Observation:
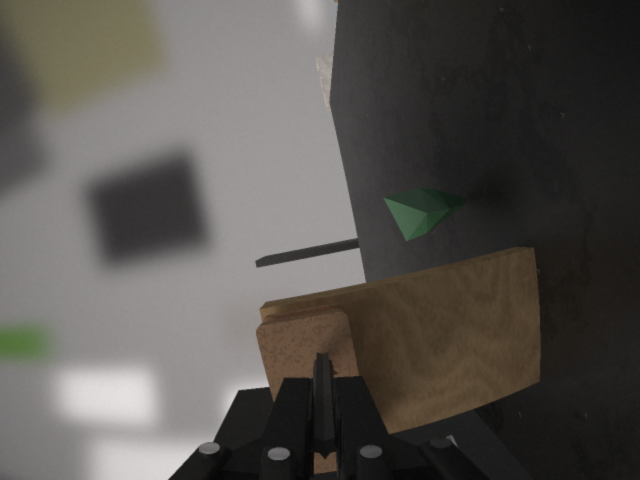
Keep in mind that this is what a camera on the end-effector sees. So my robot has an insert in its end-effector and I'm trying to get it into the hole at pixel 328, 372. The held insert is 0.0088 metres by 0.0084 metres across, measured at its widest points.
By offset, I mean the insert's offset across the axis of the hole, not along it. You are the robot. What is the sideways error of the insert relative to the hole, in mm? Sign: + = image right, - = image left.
-2.5 mm
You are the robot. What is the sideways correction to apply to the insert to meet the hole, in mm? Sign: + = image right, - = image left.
+2.5 mm
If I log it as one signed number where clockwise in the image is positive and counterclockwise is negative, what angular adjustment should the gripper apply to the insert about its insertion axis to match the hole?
-10°
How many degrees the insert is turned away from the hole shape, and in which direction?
10° clockwise
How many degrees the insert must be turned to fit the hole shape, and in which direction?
10° counterclockwise
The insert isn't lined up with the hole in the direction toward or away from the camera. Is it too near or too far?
Too near
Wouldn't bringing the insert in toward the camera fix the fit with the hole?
No
